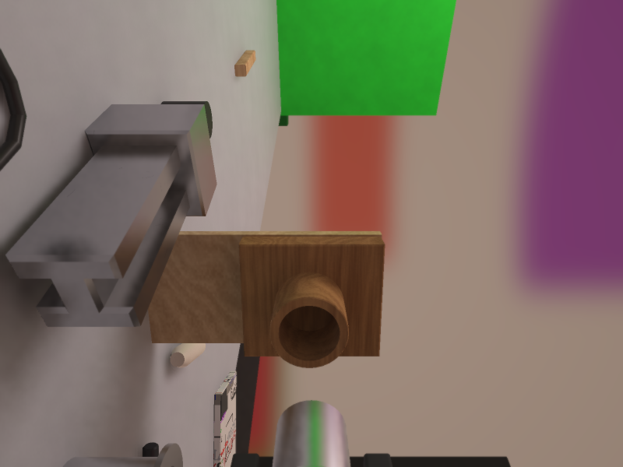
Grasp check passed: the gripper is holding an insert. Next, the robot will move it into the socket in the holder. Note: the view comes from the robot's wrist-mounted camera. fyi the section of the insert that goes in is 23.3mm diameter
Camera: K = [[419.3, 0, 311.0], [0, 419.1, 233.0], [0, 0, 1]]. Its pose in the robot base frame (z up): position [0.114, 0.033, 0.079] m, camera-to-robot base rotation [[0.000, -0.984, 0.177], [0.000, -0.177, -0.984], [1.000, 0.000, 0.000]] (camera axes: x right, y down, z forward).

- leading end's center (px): (311, 430)
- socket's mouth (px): (309, 333)
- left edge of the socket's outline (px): (278, 333)
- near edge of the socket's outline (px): (309, 305)
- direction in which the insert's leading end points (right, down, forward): [0.00, -0.27, 0.96]
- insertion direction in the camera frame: [0.00, -0.27, 0.96]
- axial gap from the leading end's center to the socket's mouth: 27.9 mm
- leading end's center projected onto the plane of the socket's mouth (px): (311, 379)
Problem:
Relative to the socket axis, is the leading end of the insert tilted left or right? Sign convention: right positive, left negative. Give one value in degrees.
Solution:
0
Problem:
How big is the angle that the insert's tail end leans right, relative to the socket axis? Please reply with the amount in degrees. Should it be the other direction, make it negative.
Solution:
0
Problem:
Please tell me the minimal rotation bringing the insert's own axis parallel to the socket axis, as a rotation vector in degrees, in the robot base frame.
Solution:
[0, 0, 0]
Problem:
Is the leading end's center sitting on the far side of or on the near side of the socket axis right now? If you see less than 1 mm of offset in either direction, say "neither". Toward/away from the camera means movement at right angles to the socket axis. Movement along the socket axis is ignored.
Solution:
far side
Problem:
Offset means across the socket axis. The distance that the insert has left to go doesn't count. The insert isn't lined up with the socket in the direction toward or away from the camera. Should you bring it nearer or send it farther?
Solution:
Nearer
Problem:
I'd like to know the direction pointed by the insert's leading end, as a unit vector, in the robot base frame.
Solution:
[0.44, -0.90, 0.00]
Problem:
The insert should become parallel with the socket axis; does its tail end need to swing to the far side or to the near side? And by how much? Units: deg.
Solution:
0°
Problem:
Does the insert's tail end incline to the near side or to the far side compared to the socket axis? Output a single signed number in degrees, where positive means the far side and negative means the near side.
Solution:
0
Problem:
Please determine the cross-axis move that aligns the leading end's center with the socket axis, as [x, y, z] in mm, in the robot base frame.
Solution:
[18.1, 8.8, -0.9]
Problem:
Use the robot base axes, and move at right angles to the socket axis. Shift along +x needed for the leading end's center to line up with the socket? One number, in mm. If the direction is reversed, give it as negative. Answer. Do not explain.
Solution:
18.1
